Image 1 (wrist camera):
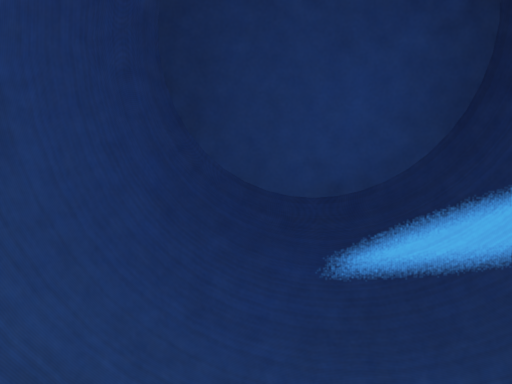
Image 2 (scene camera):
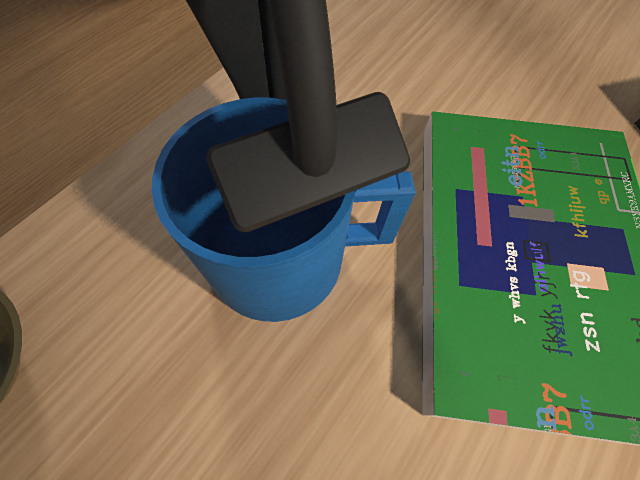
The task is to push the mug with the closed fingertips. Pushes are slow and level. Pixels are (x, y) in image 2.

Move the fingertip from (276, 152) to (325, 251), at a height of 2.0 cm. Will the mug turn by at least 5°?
Yes
